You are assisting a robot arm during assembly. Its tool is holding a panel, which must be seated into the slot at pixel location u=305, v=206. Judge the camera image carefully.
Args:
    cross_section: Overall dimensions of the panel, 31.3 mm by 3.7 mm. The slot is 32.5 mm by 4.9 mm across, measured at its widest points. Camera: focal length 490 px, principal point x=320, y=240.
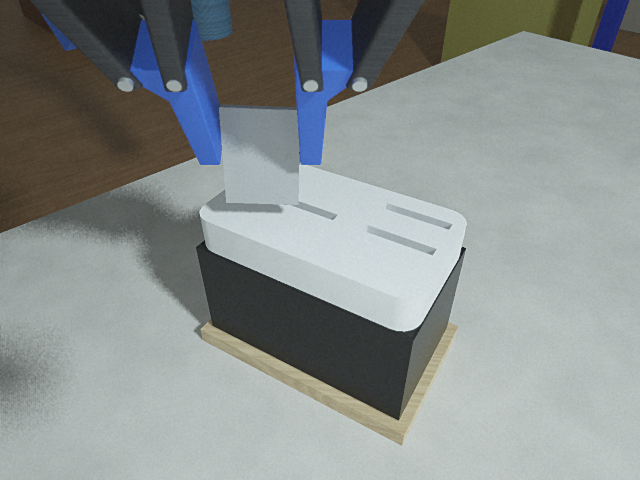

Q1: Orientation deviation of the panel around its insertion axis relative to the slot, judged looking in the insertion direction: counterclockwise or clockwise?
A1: counterclockwise
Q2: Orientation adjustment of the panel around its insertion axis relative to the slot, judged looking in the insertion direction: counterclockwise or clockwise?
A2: clockwise
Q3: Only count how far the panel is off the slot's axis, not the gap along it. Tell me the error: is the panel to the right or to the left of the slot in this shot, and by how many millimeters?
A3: To the left, 19 millimeters
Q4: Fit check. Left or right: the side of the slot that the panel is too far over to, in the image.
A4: Left
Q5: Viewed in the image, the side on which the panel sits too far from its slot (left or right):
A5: Left
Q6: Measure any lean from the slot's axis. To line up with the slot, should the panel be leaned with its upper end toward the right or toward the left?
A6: Its upper end should be leaned toward the left.
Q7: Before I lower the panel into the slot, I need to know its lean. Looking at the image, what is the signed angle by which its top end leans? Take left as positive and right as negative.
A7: -3°
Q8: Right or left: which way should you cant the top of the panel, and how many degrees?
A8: Left, 3 degrees
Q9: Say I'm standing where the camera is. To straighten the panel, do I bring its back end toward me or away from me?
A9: Toward
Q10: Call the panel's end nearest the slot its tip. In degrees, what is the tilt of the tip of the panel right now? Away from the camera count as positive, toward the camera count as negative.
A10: -5°
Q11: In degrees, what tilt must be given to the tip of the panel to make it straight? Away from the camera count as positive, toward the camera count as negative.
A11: +5°
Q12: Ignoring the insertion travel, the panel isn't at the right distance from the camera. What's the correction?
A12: Move it farther from the camera.
